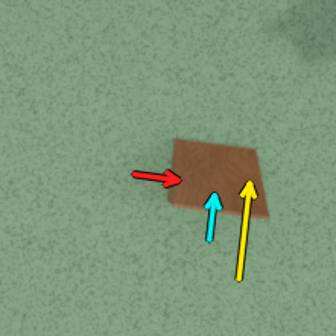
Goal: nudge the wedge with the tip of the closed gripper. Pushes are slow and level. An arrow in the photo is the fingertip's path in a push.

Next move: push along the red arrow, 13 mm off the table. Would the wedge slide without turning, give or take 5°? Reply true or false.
true
